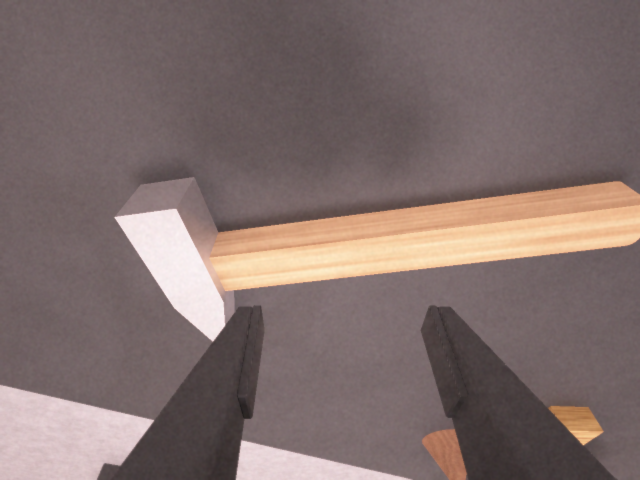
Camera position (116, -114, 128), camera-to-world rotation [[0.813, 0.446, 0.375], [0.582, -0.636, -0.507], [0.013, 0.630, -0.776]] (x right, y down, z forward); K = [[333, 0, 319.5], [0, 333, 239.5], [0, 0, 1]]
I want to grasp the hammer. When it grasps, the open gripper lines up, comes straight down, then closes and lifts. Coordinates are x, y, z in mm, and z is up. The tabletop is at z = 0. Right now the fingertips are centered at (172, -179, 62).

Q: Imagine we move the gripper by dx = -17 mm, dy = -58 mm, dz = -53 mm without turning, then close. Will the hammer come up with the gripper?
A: No
